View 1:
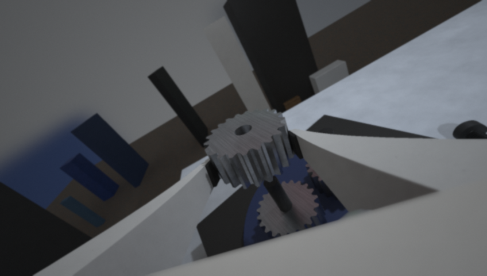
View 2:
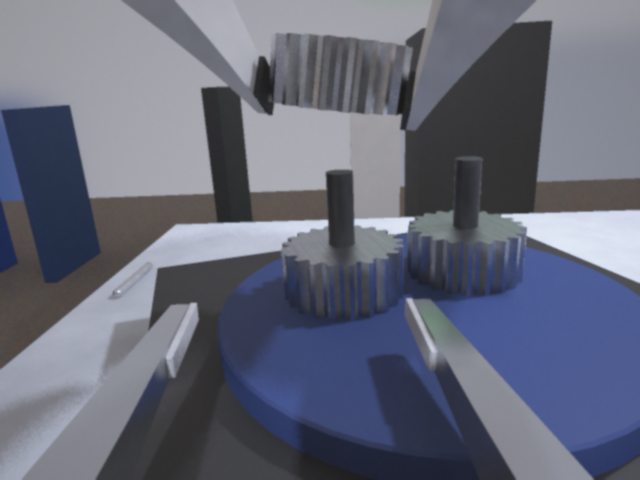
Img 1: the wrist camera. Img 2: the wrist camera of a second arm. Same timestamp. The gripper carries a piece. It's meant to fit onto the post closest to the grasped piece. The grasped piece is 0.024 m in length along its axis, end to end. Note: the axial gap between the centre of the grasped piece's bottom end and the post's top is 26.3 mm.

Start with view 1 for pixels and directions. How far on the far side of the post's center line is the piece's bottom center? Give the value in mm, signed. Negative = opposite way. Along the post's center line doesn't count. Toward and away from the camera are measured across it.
-1.4
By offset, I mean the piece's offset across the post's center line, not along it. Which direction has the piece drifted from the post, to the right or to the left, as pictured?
It has drifted to the left.
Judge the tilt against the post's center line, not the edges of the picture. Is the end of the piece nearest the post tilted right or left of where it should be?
left
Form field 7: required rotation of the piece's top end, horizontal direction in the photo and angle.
Left, 8°
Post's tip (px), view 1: [270, 181]
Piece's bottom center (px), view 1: [254, 158]
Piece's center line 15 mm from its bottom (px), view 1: [247, 141]
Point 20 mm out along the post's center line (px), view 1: [258, 163]
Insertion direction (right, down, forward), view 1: [0.47, 0.74, 0.48]
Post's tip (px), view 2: [339, 171]
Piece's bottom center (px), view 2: [335, 106]
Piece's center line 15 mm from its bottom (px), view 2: [339, 66]
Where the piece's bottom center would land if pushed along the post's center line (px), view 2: [337, 172]
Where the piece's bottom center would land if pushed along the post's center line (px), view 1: [270, 182]
